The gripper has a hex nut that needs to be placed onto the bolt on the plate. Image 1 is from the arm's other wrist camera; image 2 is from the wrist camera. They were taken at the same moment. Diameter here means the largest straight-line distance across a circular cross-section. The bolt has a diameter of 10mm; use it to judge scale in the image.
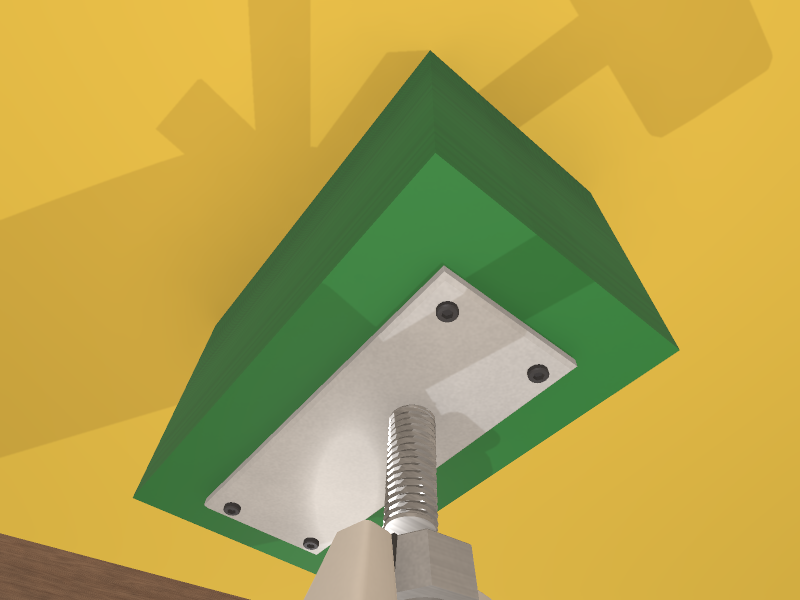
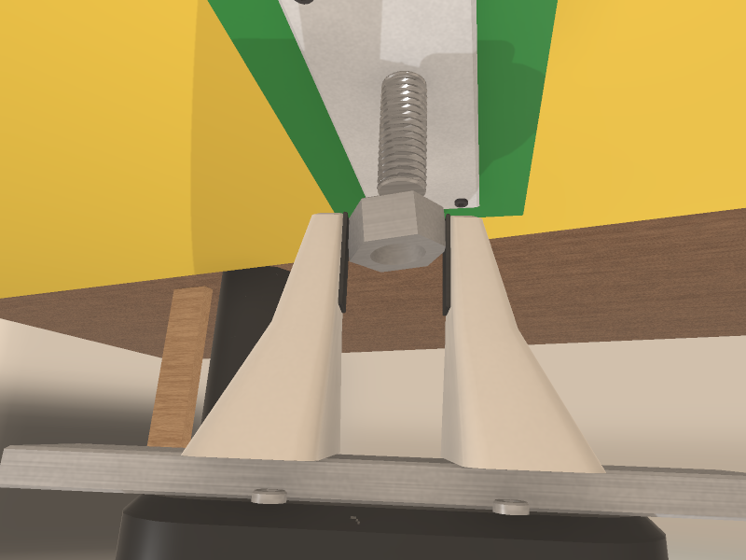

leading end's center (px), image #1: (416, 555)
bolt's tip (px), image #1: (410, 531)
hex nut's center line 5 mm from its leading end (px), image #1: (419, 587)
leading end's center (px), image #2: (394, 213)
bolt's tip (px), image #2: (401, 192)
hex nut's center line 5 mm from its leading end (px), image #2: (396, 237)
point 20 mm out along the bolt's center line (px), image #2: (399, 288)
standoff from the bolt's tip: 5.9 mm
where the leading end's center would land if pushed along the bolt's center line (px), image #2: (395, 185)
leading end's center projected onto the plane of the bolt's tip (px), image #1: (417, 522)
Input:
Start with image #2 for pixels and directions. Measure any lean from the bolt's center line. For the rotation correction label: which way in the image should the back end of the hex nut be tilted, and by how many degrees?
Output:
Left, 6°
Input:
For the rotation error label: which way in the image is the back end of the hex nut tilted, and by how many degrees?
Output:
Right, 6°
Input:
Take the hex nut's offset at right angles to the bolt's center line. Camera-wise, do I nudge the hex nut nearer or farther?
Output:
farther
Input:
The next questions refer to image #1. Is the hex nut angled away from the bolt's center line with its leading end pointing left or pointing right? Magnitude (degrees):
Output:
left, 4°
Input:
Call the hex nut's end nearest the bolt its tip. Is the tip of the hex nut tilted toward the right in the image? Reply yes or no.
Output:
no
